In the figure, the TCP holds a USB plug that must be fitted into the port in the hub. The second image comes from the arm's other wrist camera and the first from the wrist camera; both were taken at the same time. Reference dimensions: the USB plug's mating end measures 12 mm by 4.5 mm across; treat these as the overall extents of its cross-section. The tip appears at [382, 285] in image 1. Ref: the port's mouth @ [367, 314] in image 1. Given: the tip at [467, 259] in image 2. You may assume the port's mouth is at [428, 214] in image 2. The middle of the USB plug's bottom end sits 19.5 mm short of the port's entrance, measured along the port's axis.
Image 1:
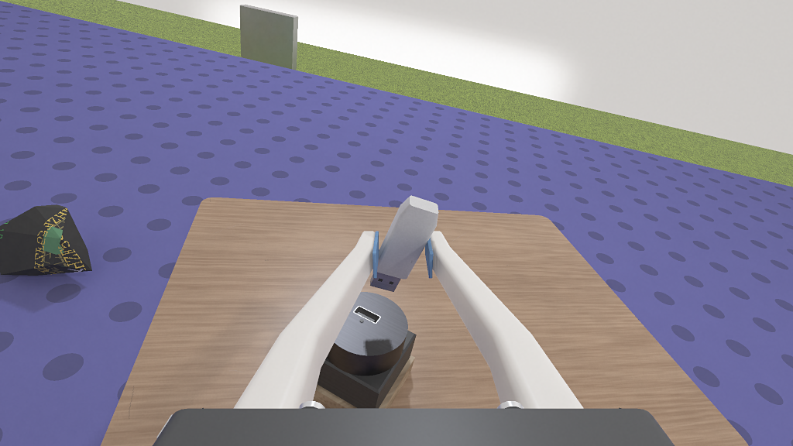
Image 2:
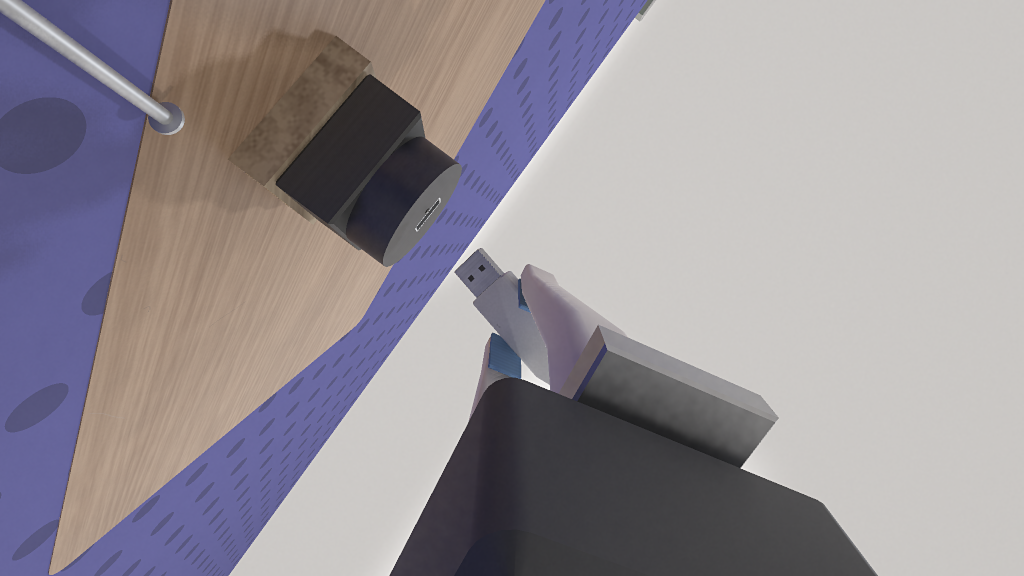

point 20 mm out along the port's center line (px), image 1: [372, 284]
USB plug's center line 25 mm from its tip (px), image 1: [400, 249]
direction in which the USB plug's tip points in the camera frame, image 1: [-0.35, 0.73, 0.59]
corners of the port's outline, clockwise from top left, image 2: [439, 198], [439, 202], [417, 230], [415, 227]
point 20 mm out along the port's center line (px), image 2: [475, 250]
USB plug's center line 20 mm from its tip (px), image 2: [506, 304]
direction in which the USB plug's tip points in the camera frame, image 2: [-0.66, -0.75, 0.03]
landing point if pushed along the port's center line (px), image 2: [421, 225]
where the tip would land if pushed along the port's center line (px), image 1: [376, 314]

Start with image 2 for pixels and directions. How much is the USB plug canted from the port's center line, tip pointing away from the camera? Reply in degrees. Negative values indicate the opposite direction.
+2.2

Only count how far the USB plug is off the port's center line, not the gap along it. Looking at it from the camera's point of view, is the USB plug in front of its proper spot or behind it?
behind

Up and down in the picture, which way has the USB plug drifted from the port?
Down

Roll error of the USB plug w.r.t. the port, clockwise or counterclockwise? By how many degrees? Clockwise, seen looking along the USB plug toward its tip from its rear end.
counterclockwise, 27.3 deg

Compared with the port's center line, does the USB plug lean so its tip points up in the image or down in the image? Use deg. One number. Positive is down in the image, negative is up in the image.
-12.0

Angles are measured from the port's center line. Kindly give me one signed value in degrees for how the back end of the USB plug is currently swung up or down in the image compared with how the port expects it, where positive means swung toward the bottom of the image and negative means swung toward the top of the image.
+12.0°
